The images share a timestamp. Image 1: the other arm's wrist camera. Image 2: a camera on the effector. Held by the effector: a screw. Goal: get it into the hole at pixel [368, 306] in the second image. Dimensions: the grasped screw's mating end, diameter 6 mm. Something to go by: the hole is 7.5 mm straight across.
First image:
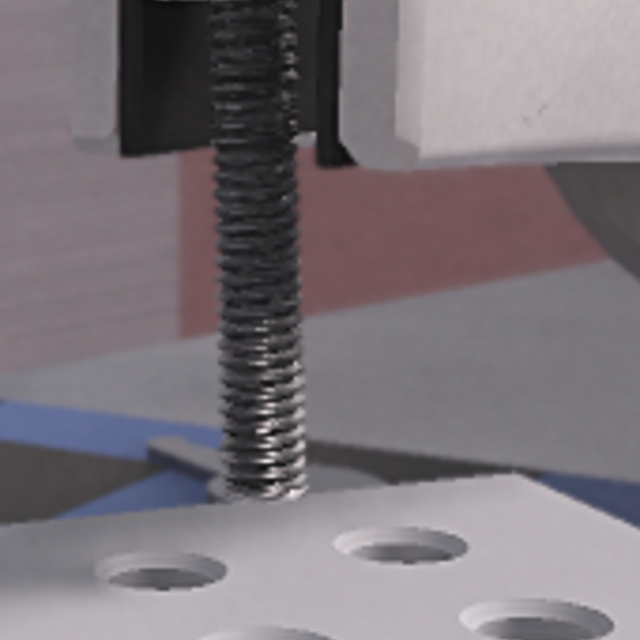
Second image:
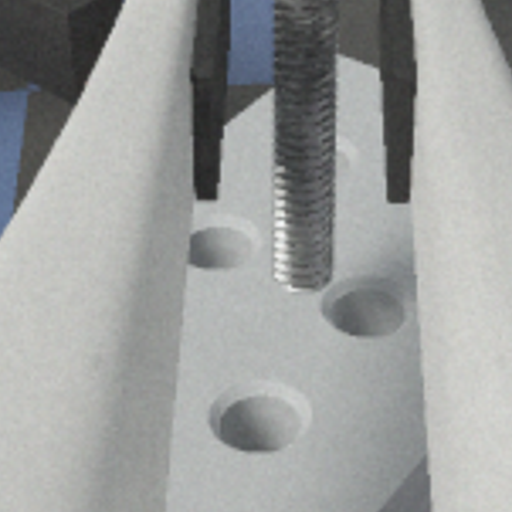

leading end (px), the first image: (263, 491)
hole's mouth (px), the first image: (160, 570)
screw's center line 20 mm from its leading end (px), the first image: (256, 212)
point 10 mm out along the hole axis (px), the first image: (159, 435)
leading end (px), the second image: (303, 277)
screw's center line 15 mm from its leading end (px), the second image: (304, 143)
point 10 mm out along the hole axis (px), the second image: (371, 225)
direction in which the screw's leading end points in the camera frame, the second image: [-0.03, 0.88, 0.47]
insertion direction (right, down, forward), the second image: [-0.04, 0.85, 0.52]
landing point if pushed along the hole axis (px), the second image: (302, 326)
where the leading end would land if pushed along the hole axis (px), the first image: (263, 575)
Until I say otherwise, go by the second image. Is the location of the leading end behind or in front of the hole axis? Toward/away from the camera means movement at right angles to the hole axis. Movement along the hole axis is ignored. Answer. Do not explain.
in front
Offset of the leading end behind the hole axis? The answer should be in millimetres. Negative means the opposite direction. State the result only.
-3.3
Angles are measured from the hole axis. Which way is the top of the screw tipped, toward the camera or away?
away
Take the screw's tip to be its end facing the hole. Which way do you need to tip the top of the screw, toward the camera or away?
toward
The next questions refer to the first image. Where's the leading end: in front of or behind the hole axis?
in front
